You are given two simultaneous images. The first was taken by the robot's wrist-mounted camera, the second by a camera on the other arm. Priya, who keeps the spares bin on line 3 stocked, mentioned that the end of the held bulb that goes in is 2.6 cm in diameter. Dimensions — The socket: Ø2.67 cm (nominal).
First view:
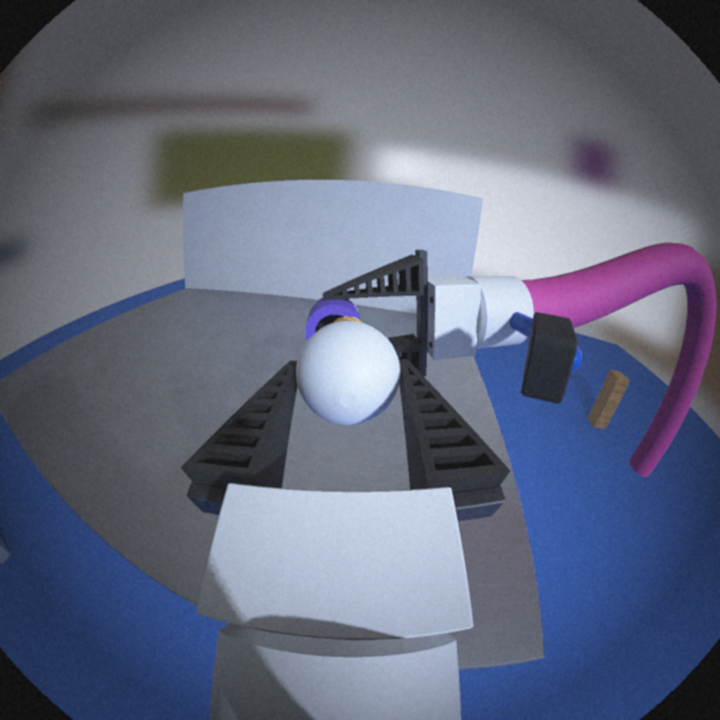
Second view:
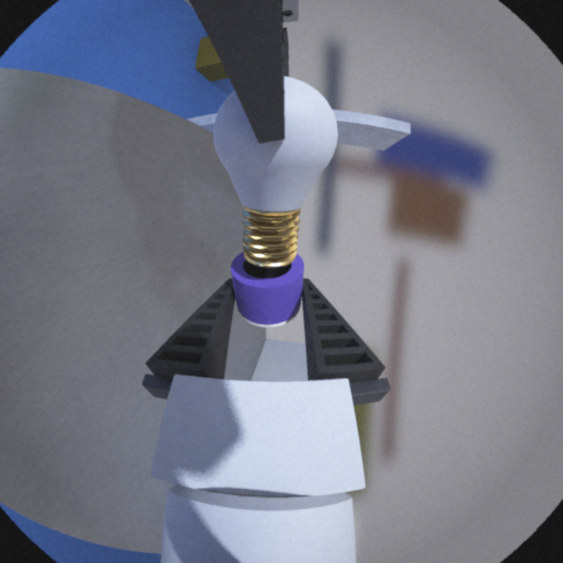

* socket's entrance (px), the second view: (267, 263)
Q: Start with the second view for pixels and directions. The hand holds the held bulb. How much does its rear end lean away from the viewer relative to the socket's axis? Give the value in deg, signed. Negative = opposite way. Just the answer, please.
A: 3
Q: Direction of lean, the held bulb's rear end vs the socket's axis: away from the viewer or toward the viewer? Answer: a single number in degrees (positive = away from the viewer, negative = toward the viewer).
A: 3
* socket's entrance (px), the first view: (334, 332)
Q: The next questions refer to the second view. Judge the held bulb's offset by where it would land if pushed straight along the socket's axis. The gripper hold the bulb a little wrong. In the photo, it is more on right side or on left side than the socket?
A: Right side
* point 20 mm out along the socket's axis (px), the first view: (334, 344)
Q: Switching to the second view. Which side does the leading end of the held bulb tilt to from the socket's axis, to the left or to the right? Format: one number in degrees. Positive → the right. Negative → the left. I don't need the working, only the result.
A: -3
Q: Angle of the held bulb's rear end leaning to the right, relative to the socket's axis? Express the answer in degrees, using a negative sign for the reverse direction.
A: 3
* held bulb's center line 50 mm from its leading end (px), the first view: (348, 367)
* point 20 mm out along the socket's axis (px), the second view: (266, 230)
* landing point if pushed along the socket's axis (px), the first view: (346, 328)
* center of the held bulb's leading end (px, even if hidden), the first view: (347, 334)
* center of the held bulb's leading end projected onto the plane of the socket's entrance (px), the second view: (270, 273)
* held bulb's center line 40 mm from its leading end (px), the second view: (273, 170)
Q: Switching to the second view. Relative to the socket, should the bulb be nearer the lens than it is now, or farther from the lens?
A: Farther
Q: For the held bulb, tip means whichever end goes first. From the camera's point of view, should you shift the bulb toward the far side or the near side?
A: The far side
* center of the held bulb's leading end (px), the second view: (269, 254)
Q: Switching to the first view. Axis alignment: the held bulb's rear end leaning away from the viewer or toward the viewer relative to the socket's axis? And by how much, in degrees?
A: toward, 3°
